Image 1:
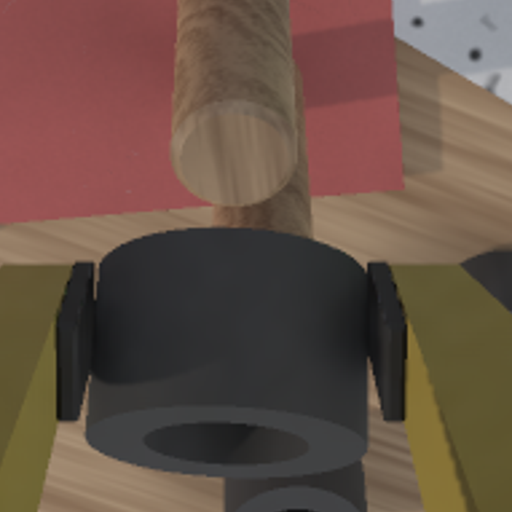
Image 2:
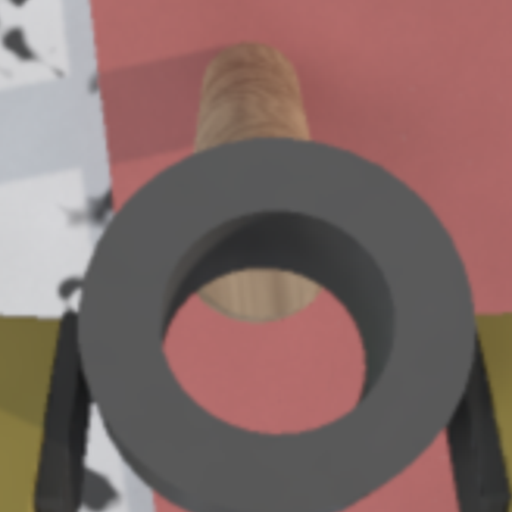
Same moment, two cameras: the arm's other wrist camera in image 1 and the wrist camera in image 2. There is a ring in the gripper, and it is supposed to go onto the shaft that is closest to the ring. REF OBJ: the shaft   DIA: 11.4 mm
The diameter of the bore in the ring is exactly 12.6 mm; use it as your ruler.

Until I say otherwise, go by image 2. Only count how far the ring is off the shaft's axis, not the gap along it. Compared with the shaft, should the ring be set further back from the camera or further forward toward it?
Further forward

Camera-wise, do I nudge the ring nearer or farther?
nearer

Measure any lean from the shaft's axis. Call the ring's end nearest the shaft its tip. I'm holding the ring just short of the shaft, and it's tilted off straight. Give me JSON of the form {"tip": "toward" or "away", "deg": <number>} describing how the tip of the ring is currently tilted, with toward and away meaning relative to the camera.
{"tip": "away", "deg": 33}

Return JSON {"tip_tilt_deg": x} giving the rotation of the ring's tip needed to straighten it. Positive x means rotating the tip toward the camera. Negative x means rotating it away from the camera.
{"tip_tilt_deg": 33}

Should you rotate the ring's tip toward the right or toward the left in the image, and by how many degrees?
Toward the right, 4°

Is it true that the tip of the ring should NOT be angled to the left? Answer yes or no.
yes

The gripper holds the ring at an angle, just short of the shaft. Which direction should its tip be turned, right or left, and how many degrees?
Right, 4 degrees
